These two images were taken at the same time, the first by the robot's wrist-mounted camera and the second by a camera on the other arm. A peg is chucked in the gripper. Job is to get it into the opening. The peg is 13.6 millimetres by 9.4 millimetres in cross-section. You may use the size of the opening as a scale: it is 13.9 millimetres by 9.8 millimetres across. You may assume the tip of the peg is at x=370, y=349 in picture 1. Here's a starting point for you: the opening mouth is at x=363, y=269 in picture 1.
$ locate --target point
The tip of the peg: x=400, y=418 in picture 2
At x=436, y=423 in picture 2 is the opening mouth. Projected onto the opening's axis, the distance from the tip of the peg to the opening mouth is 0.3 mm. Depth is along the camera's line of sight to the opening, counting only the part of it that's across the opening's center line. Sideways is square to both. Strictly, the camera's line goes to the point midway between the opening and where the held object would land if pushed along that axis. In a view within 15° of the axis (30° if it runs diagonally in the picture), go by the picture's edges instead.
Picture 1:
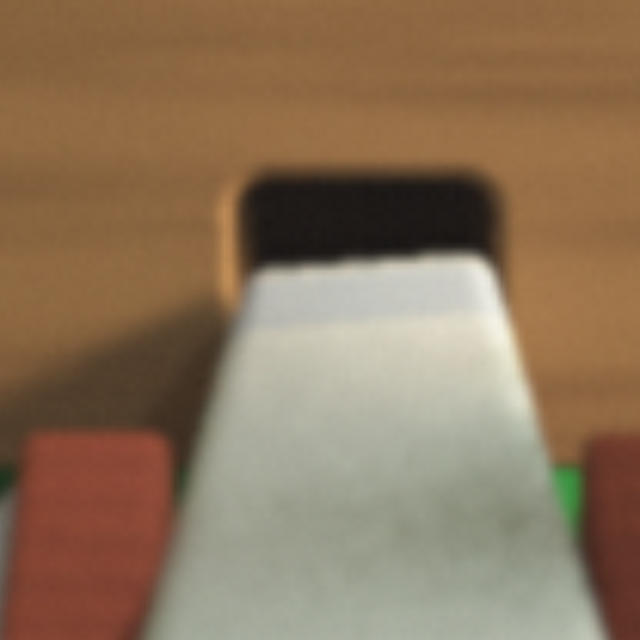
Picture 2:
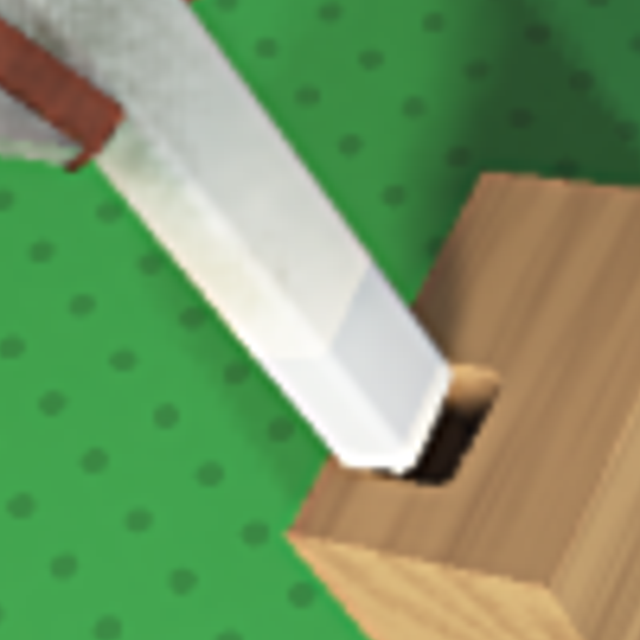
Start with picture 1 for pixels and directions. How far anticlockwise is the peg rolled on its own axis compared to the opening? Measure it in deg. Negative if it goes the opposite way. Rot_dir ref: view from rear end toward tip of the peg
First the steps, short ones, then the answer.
Across its tip, its midline runs from x=257, y=358 to x=484, y=341
Matched to the opening, that would run from x=256, y=349 to x=484, y=349
So it's rolled about 4° anticlockwise
Answer: +4
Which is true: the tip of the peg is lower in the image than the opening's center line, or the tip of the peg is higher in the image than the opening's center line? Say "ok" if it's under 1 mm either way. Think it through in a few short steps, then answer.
Tip at x=370, y=349, opening at x=363, y=269
Gap along the axis ≈ 0.3 mm
Pushed straight in, it lands at x=370, y=349
Its miss has a component of 79.2 px toward the bottom of the picture
Scale that way ≈ 18.5 px/mm
Offset = 79.2 / 18.5 = 4.3 mm
Answer: Lower
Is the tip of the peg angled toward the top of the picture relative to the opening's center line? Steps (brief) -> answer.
Tip at x=370, y=349
50 mm back along its center line: x=374, y=571
If it were straight, that would be at x=368, y=506
The difference has a component of 64.9 px toward the bottom of the picture
At about 26.4 px/mm, that's 64.9 / 26.4 = 2.5 mm
Its rear end leans asin(2.5 / 50) = 3° that way, so its tip points toward the top of the picture
Answer: Yes
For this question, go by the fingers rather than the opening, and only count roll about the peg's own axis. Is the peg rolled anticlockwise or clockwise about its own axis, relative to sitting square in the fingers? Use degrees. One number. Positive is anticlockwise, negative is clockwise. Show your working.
Across its tip, its midline runs from x=257, y=358 to x=484, y=341
Square in the fingers, that would run from x=256, y=350 to x=484, y=349
So it's rolled about 4° anticlockwise
Answer: +4
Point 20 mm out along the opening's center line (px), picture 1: x=362, y=307
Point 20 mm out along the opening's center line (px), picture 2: x=357, y=309
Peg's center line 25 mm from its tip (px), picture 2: x=288, y=273
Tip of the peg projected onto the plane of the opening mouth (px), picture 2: x=401, y=419
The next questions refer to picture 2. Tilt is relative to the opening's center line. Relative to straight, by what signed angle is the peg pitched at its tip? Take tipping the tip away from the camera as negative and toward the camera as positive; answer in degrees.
+2°
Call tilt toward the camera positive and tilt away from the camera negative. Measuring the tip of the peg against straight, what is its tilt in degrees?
+2°
